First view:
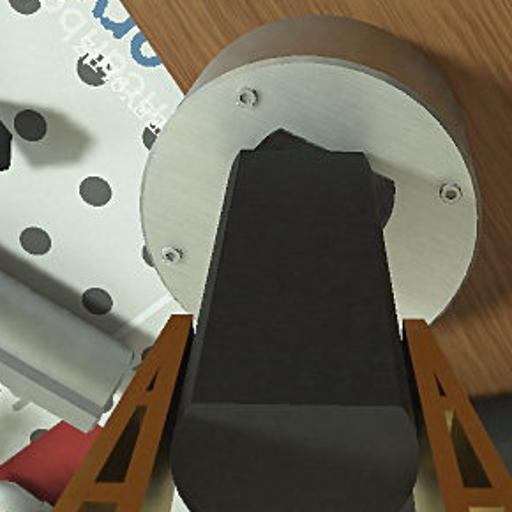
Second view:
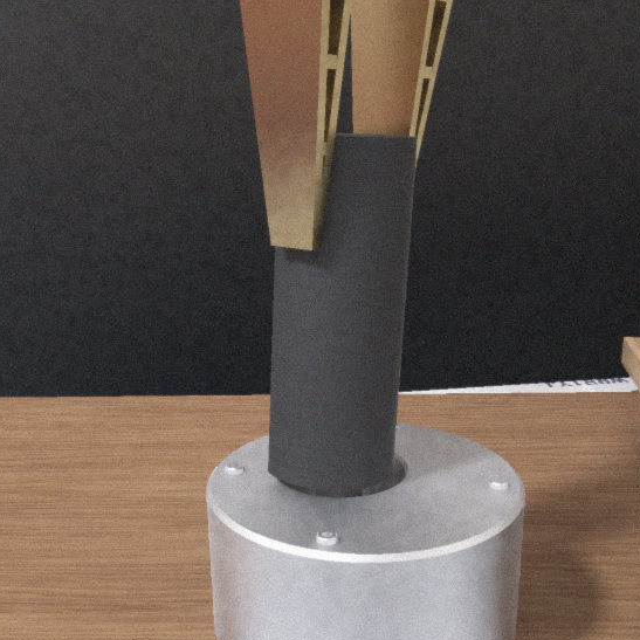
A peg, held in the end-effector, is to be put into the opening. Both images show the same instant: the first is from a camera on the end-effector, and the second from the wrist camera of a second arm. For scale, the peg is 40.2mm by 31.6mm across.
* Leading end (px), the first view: [301, 188]
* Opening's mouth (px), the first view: [317, 192]
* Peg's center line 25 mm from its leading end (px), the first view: [300, 233]
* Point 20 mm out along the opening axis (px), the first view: [311, 225]
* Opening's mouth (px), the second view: [340, 467]
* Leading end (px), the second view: [328, 465]
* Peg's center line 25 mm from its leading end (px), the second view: [332, 389]
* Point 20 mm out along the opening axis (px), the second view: [340, 408]
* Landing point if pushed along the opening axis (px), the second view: [328, 471]
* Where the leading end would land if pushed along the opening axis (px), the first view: [301, 185]
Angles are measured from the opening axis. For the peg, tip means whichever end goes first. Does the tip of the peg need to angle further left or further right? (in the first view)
Further right
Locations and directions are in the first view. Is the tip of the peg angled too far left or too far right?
Too far left
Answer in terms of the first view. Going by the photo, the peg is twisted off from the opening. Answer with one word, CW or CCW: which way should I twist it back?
CW
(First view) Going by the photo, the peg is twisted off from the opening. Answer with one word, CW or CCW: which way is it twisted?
CCW
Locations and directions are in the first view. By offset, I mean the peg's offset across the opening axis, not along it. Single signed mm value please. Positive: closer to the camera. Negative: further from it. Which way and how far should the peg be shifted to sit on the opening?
-1
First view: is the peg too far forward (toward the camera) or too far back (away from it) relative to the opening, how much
too far forward, 1 mm
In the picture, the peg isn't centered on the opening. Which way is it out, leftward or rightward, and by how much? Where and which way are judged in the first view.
Leftward, 5 mm
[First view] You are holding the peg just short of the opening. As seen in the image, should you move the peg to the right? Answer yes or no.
Yes
